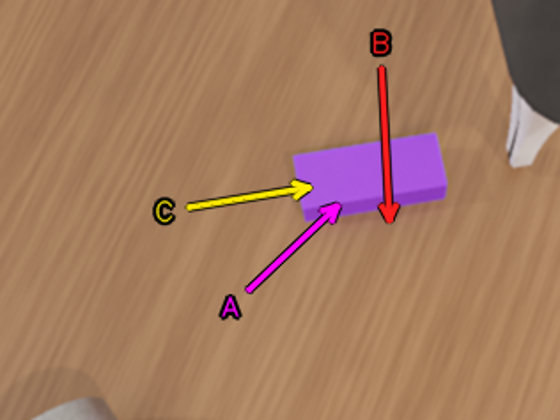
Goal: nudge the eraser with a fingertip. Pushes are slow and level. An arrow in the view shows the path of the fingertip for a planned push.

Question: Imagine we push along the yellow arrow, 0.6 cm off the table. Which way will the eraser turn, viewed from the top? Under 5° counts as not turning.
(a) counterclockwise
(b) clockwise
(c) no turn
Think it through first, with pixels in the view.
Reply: The push goes from (188, 207) to (308, 187).
In the view, it goes mostly right.
The center of mass is at (370, 177).
The push's line passes through the center of mass.
Pushing right, through the center of mass, slides it with almost no turn.
Answer: c
